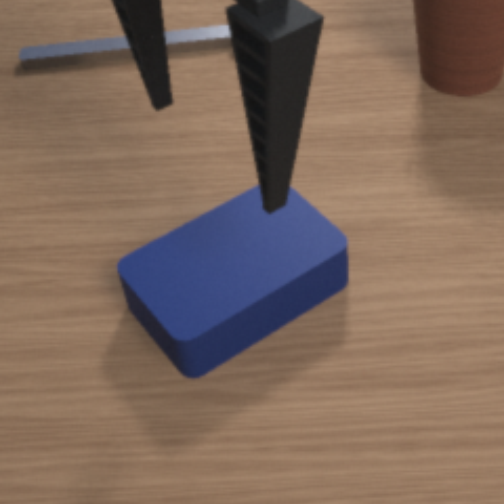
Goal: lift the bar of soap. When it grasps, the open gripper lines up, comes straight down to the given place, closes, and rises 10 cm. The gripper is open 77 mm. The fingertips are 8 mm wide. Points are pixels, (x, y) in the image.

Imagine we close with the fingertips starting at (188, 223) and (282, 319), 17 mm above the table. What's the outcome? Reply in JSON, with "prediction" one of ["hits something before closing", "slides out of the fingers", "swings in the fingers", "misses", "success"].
{"prediction": "success"}
